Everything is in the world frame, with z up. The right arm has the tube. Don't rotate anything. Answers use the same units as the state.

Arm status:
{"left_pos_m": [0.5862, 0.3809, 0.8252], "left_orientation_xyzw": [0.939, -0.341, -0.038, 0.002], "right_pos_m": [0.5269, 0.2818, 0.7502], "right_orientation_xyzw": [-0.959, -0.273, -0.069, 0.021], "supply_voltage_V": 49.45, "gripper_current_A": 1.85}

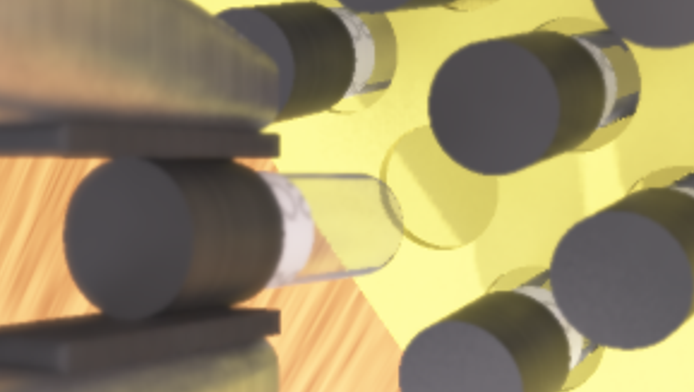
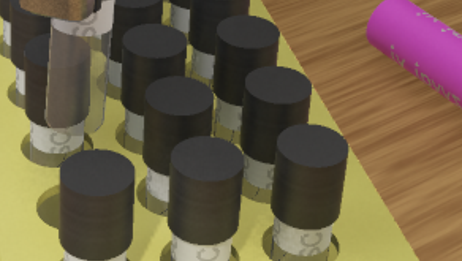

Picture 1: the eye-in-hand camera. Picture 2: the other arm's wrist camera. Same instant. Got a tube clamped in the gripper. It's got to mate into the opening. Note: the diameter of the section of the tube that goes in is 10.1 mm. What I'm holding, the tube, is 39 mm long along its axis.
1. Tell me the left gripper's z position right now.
0.8252 m
